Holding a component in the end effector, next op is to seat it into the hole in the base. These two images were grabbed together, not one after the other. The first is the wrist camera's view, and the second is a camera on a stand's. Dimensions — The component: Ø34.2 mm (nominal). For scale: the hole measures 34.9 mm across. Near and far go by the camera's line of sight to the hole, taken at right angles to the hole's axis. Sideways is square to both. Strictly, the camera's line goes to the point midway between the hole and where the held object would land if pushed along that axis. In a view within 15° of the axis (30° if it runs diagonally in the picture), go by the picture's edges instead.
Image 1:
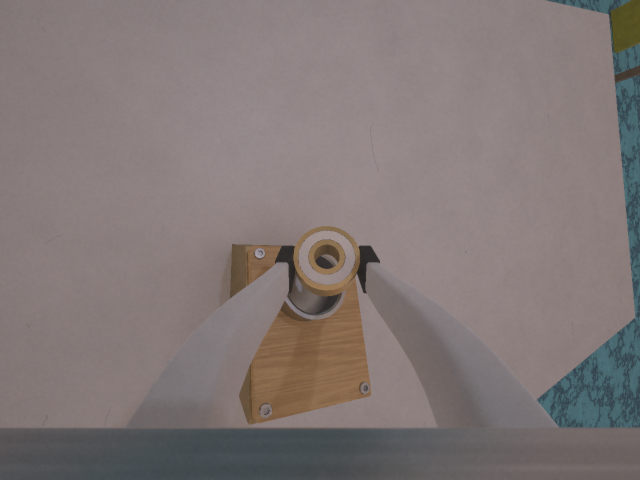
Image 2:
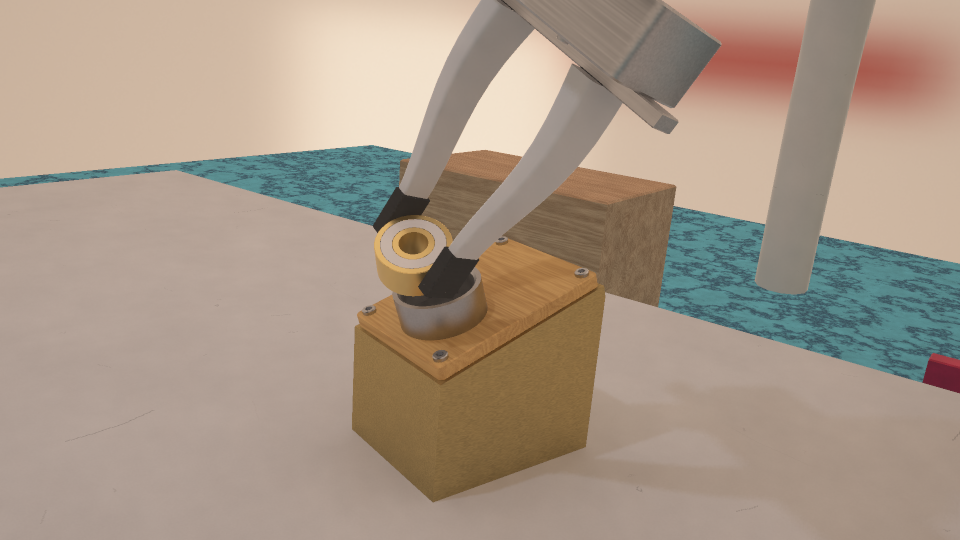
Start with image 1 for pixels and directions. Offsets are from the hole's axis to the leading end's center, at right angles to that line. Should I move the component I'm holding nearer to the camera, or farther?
I should move it nearer.
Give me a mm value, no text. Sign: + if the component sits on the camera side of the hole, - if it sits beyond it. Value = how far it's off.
-4.7
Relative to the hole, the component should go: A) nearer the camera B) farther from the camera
A
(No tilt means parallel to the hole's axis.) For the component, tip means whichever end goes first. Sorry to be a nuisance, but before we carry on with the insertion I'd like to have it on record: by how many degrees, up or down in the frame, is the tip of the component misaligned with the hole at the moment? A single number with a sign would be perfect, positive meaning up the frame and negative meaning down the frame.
-13.4°
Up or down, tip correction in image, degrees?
Up 13.4°
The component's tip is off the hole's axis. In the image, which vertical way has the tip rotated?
Down
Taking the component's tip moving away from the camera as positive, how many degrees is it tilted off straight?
21.0°
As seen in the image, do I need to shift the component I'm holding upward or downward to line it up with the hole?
downward
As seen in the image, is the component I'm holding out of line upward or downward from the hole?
upward
